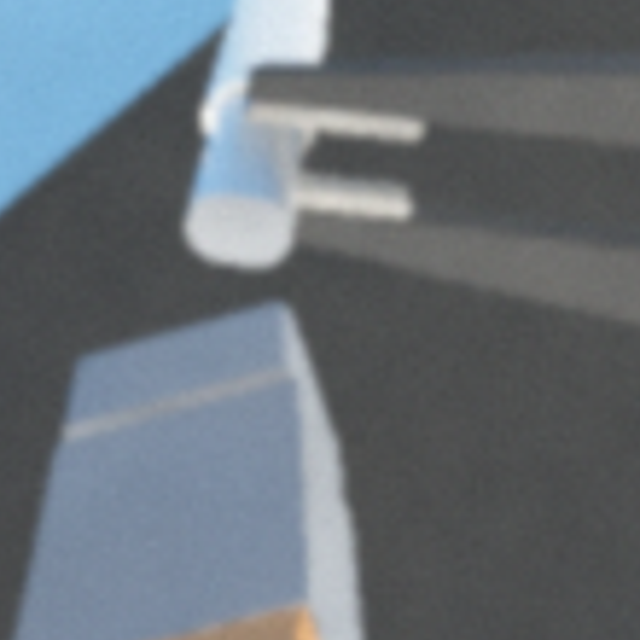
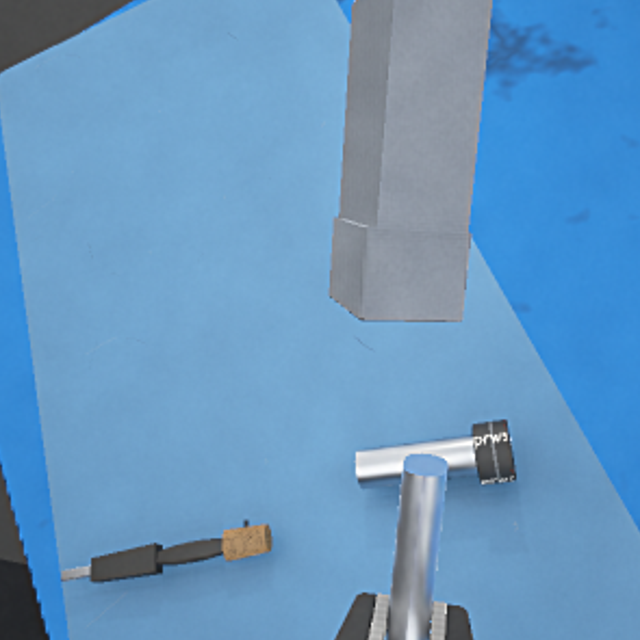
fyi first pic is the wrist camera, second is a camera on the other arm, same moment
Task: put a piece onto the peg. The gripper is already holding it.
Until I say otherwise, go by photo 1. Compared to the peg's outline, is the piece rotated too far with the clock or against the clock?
against
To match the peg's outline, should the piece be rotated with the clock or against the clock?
with
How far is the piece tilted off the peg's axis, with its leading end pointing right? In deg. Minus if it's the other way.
-3
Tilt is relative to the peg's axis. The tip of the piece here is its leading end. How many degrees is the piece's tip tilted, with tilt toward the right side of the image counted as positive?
-3°
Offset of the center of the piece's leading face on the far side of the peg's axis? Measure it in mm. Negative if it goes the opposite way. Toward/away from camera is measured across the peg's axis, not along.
8.1
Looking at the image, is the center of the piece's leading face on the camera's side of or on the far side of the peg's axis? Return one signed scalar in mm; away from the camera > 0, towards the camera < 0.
8.1
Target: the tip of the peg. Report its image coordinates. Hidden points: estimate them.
[239, 229]
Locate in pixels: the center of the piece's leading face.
[208, 409]
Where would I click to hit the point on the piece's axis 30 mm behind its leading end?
[197, 588]
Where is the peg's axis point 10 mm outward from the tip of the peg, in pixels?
[232, 265]
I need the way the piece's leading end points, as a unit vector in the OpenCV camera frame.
[0.07, -0.25, 0.97]
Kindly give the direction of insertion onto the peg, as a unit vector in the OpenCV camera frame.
[0.13, -0.24, 0.96]
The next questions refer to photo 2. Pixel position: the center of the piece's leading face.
[392, 308]
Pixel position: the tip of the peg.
[425, 464]
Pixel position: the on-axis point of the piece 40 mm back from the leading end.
[413, 49]
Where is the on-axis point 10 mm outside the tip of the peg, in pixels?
[431, 407]
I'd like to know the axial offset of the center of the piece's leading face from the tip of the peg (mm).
25.8 mm
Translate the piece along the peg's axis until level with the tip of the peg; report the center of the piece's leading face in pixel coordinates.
[378, 458]
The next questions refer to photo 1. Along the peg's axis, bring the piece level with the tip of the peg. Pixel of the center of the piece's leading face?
[228, 300]
